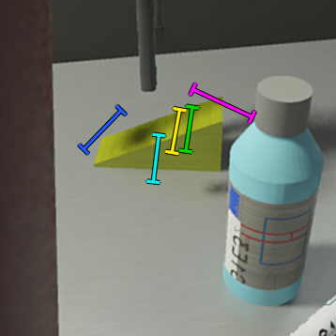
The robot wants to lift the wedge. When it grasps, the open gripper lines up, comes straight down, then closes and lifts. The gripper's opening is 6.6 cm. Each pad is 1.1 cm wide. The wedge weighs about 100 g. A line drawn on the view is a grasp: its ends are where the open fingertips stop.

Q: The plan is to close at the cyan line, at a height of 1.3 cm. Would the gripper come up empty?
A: Yes.
